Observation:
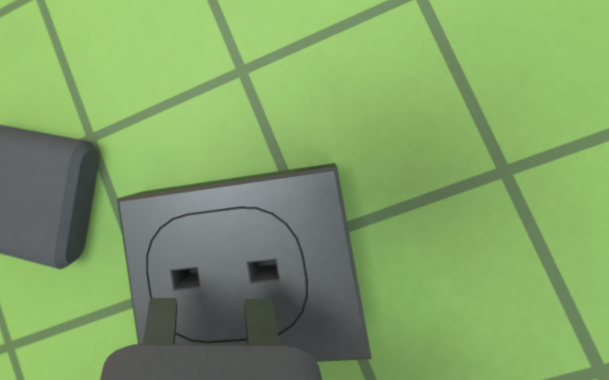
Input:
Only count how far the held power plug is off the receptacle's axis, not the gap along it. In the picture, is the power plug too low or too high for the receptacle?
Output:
It's too low in the picture.

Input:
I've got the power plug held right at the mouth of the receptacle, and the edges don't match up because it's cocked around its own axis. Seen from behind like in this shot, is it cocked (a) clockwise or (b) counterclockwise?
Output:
a

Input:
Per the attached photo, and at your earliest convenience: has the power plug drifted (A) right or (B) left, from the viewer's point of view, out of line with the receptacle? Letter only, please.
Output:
A

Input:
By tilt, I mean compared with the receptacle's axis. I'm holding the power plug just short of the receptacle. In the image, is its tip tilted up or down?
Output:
Up

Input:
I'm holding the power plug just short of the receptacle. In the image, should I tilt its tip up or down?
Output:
Down

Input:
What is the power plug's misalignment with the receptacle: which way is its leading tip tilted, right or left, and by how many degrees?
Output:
Left, 11 degrees

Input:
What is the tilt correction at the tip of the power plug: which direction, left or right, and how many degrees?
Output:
Right, 11°

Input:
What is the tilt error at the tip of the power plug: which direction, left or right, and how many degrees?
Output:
Left, 11°
